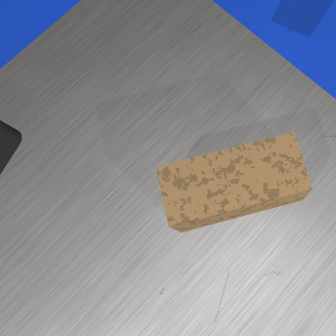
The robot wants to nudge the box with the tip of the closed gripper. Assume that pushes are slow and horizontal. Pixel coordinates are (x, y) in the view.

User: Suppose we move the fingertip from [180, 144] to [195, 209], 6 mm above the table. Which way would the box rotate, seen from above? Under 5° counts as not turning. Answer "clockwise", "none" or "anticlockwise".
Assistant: anticlockwise
